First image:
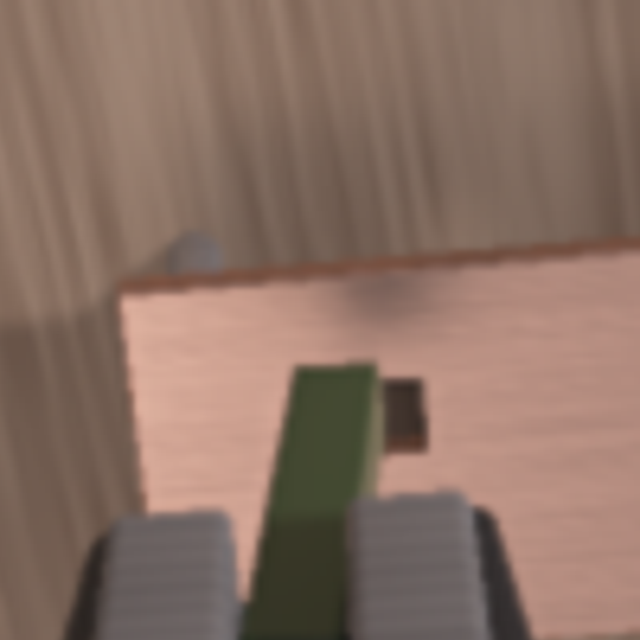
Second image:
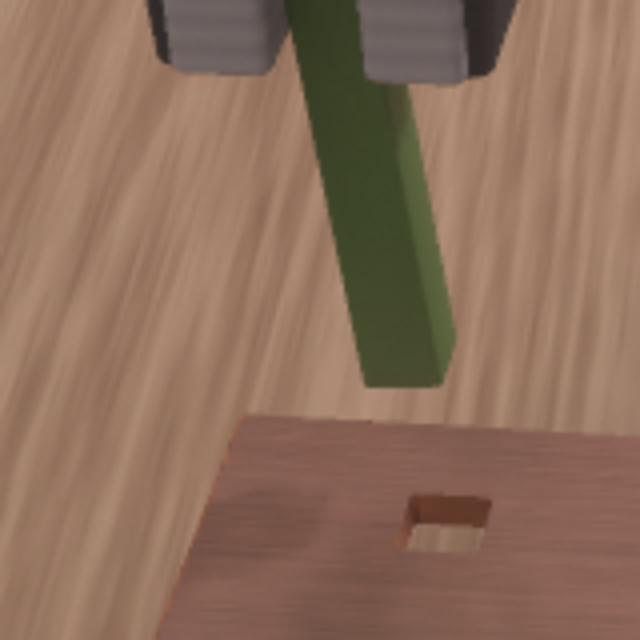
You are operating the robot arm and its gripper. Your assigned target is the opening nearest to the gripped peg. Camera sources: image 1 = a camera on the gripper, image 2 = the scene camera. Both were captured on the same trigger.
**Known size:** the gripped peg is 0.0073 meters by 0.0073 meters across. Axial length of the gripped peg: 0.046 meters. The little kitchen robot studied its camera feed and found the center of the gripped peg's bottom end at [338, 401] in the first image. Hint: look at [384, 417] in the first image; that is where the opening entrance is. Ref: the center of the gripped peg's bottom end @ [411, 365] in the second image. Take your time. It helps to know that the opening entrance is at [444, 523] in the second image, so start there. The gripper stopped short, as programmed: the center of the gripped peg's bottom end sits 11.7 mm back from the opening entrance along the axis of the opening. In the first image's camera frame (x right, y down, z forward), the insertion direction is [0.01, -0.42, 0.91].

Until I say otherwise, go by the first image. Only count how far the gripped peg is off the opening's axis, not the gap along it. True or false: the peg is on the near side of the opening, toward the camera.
True
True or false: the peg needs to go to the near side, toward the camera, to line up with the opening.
False
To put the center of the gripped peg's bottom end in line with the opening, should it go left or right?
right
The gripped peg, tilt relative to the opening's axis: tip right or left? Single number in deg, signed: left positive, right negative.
-5
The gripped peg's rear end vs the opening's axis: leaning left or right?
left
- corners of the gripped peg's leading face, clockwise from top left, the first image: [297, 368], [373, 364], [379, 433], [304, 437]
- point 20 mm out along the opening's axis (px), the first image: [392, 522]
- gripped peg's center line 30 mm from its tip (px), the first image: [310, 575]
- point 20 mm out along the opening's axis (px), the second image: [427, 345]
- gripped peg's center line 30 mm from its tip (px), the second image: [356, 87]
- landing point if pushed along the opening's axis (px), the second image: [421, 467]
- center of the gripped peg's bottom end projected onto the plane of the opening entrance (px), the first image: [336, 344]
